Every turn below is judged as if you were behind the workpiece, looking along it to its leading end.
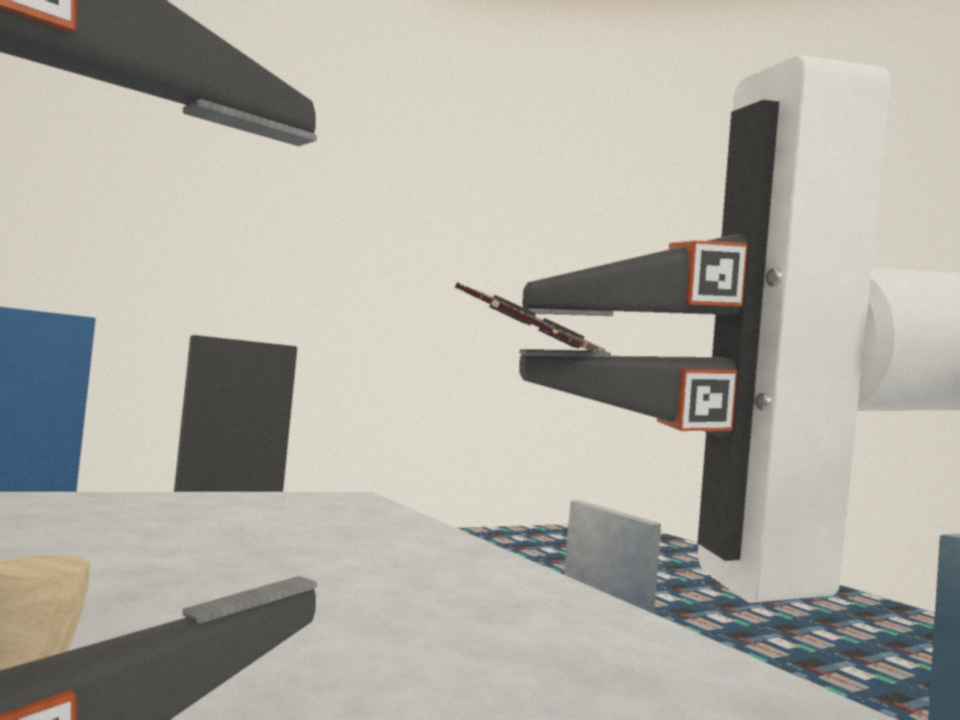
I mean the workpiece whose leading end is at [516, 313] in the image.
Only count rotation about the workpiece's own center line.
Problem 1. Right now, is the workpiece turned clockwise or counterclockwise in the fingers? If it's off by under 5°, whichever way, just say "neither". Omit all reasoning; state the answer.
counterclockwise

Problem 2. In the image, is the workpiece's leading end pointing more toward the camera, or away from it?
toward
